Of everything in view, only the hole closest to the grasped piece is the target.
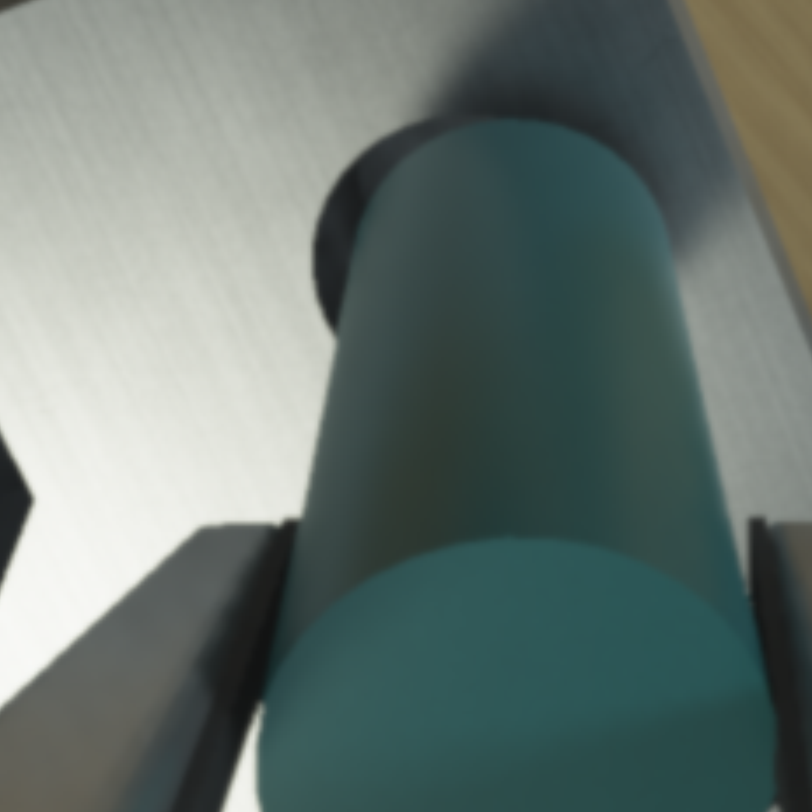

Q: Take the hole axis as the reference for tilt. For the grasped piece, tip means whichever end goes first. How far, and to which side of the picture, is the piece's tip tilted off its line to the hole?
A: 4.0° to the left
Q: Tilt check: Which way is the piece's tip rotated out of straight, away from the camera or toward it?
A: The tip is rotated 2.6° toward the camera.
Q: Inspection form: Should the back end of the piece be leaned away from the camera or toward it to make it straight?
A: The back end should be leaned 2.6° toward the camera.
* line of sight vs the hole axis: 20.1°
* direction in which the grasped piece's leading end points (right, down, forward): [-0.06, -0.29, 0.95]
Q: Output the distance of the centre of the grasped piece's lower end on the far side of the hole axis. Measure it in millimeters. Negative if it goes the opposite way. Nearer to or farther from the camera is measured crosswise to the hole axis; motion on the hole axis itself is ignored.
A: -2.7
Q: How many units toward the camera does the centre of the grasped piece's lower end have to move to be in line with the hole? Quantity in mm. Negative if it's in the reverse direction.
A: -2.7
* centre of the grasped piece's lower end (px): (512, 269)
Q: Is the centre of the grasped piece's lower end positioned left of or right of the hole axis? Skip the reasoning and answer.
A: right
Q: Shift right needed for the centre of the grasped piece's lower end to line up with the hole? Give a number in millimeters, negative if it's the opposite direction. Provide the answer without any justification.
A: -4.1
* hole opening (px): (467, 266)
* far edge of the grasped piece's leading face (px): (483, 410)
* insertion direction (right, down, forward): [0.00, -0.24, 0.97]
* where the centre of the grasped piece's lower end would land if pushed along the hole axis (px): (516, 248)
